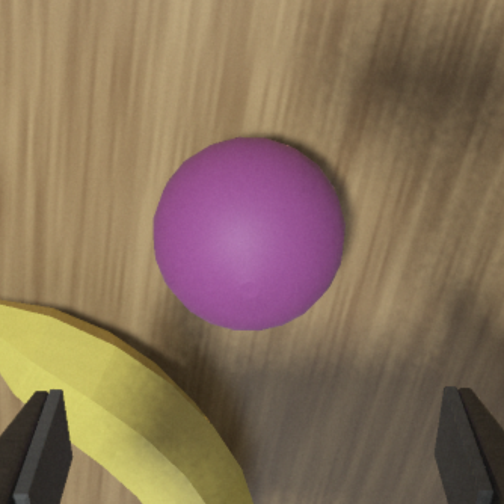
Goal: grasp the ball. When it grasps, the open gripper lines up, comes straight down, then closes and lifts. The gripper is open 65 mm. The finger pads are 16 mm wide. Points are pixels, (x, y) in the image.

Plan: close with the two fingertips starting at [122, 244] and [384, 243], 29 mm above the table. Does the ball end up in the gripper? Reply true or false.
true
